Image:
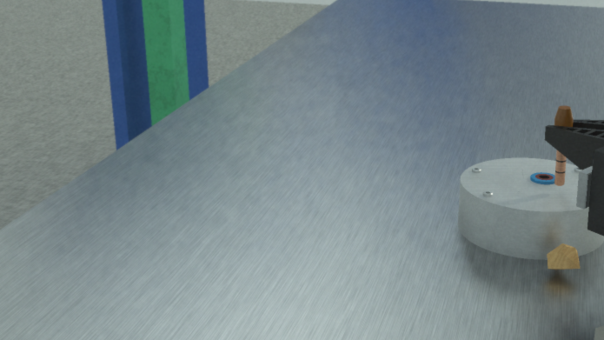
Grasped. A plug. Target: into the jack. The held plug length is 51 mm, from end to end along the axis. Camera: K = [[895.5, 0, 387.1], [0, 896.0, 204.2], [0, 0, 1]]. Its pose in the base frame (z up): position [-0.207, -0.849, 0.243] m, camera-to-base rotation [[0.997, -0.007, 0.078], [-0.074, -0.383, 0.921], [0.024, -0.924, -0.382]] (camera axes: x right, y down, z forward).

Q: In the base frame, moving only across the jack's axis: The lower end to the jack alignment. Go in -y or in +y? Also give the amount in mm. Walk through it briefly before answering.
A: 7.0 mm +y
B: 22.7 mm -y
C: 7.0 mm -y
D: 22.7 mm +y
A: Move right ≈ -10.1 mm, along [0.96, -0.27, 0.00]
Move away from the camera ≈ 20.8 mm, along [0.27, 0.96, 0.00]
y: -10.1 × -0.27 + 20.8 × 0.96 = 22.7 mm
Answer: D

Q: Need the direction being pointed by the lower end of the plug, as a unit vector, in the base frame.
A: [0.04, 0.03, -1.00]

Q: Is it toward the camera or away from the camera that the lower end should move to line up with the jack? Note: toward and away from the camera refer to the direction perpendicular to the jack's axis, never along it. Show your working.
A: Lower end at [559, 184], jack at [544, 176]
Gap along the axis ≈ 3.3 mm
Pushed straight in, it lands at [558, 189]
Its miss has a component of 11.3 px toward the camera
Scale that way ≈ 0.54 px/mm
Offset = 11.3 / 0.54 = 20.9 mm
Answer: Away

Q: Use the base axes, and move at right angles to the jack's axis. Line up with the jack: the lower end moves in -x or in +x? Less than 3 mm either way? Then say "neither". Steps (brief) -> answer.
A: Move right ≈ -10.1 mm, along [0.96, -0.27, 0.00]
Move away from the camera ≈ 20.8 mm, along [0.27, 0.96, 0.00]
x: -10.1 × 0.96 + 20.8 × 0.27 = -4.1 mm
Answer: -x

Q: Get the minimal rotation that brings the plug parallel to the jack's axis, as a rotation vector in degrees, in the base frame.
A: [-2, 3, 0]

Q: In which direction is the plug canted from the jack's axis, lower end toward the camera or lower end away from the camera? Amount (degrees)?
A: Away, 2°
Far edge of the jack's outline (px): [544, 175]
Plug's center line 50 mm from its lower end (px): [564, 109]
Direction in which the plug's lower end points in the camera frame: [0.02, 0.91, 0.42]
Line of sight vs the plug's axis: 67°
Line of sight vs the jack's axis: 70°
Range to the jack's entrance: 59.8 cm
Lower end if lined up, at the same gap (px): [544, 172]
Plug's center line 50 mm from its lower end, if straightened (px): [567, 108]
